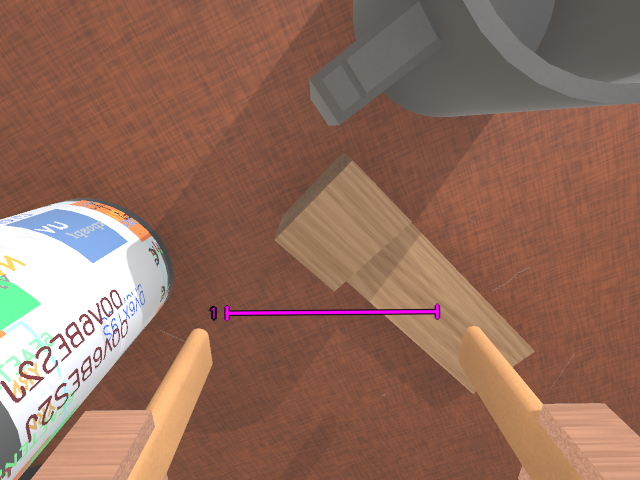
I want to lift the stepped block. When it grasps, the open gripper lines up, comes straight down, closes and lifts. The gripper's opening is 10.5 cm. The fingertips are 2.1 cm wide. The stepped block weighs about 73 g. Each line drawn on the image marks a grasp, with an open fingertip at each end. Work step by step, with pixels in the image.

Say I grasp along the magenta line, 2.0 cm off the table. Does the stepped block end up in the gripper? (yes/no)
Open fingertips: (227, 313) and (437, 311)
Way in: clear.
Between the pads: nothing. They close 0.7 cm short of it.
Answer: no
